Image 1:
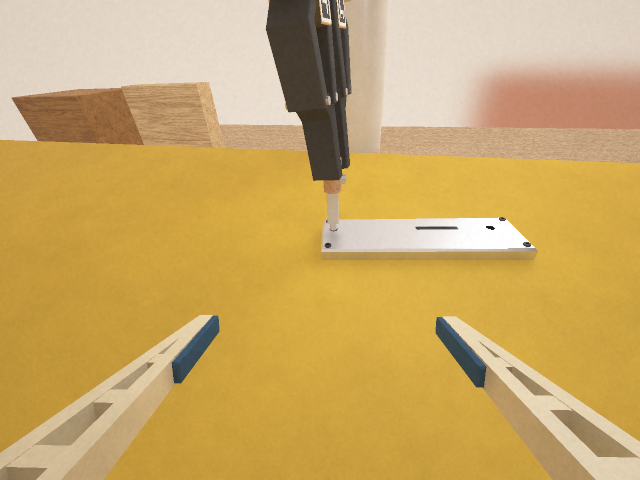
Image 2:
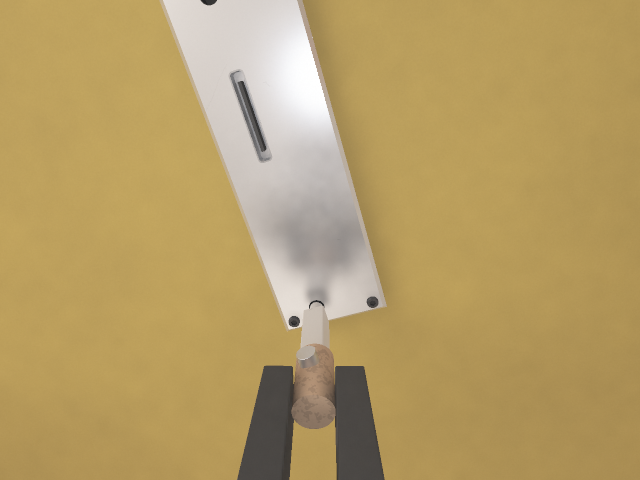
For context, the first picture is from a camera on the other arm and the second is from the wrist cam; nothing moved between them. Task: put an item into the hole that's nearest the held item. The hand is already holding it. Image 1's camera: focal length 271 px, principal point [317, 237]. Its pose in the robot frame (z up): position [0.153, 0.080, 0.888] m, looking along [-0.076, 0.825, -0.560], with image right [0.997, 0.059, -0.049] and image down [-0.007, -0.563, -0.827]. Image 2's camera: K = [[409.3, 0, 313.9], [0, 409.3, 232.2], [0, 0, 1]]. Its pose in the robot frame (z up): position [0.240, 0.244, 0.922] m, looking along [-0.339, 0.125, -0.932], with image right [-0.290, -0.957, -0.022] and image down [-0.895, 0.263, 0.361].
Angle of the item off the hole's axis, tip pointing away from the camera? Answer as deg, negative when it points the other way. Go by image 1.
0
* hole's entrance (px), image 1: [333, 229]
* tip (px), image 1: [333, 228]
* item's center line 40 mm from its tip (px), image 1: [332, 184]
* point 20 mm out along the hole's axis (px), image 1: [333, 208]
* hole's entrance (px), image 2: [316, 306]
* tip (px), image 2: [316, 307]
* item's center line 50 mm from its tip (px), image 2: [314, 387]
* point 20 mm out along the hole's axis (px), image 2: [315, 333]
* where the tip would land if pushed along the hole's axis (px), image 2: [316, 307]
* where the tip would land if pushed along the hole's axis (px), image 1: [333, 229]
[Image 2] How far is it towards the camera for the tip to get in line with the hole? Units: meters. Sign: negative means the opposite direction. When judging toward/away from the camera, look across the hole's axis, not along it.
0.0002
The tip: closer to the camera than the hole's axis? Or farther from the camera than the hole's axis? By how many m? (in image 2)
farther, 0.0002 m
